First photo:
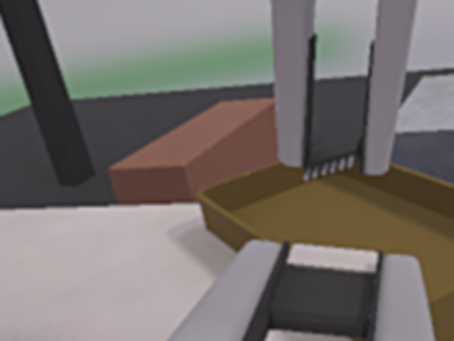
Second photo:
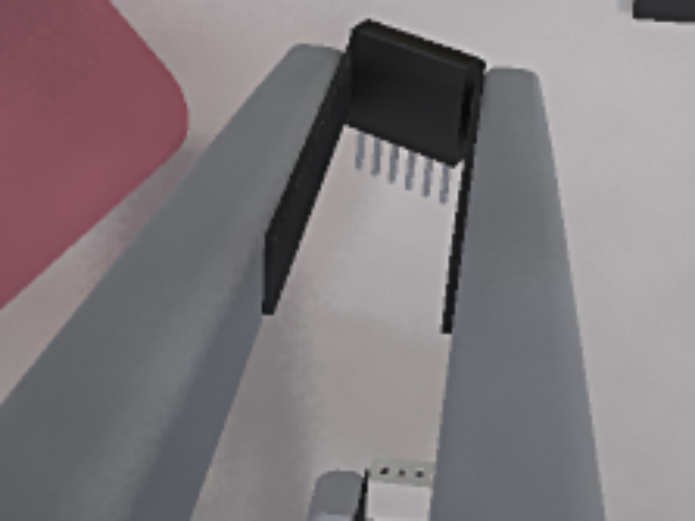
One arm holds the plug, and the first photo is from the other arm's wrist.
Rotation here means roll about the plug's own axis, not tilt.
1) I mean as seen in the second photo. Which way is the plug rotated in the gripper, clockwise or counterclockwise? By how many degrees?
23.8° clockwise
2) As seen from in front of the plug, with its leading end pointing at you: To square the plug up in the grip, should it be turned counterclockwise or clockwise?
clockwise
